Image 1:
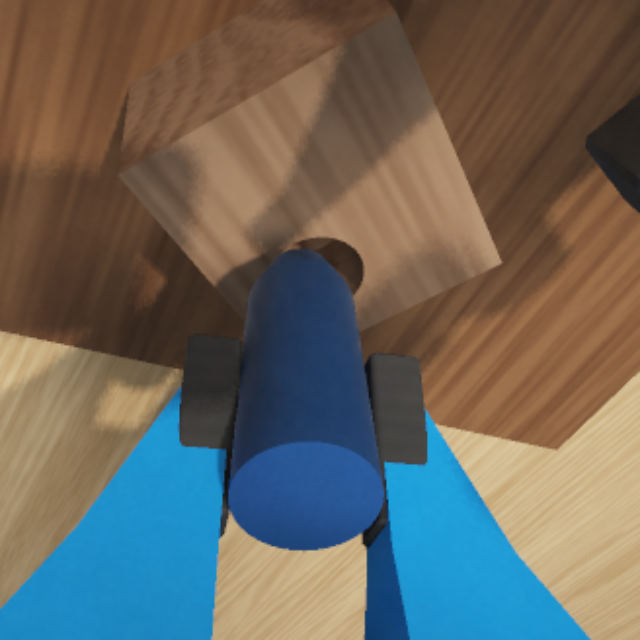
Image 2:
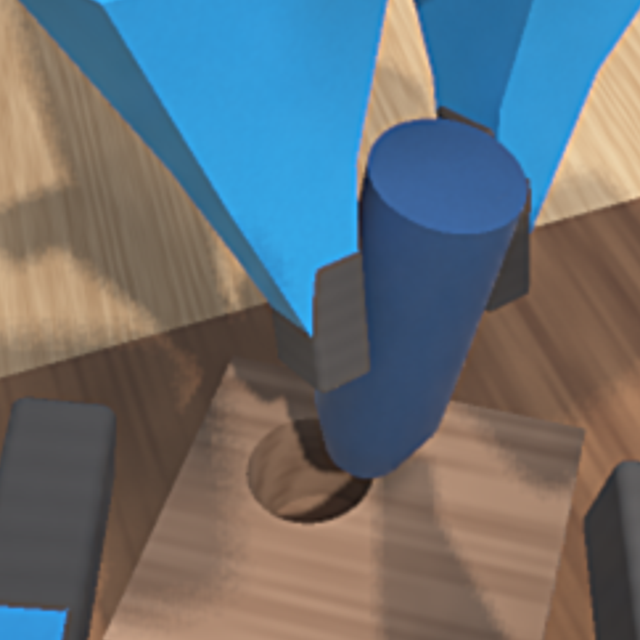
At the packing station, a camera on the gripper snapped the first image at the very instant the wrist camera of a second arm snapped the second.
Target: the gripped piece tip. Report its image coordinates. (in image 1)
[299, 277]
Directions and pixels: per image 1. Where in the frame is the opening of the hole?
[316, 277]
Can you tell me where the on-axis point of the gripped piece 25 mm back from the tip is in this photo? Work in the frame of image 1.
[302, 361]
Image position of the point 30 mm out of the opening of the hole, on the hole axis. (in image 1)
[344, 392]
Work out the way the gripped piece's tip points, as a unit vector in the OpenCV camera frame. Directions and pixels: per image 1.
[-0.04, -0.54, 0.84]
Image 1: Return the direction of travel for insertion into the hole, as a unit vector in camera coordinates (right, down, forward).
[-0.15, -0.66, 0.74]
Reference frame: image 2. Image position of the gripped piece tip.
[366, 443]
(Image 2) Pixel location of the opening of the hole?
[311, 469]
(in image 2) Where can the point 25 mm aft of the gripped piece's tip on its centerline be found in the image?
[400, 329]
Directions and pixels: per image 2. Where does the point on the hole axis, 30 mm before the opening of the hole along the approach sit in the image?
[297, 331]
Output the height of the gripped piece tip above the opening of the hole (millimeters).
8.5
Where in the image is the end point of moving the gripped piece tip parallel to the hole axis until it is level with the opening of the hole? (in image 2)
[367, 478]
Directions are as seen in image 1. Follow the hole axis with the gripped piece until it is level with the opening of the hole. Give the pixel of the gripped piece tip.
[293, 248]
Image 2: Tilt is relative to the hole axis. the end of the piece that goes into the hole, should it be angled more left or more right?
right
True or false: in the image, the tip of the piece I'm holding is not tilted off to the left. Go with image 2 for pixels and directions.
False
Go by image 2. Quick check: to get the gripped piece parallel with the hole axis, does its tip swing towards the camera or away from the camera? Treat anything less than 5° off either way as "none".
none
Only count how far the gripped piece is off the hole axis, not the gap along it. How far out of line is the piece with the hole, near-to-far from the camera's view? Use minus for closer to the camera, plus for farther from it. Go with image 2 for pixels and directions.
-2.4 mm
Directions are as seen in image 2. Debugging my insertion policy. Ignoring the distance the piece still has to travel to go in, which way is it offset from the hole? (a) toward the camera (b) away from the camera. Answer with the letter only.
a
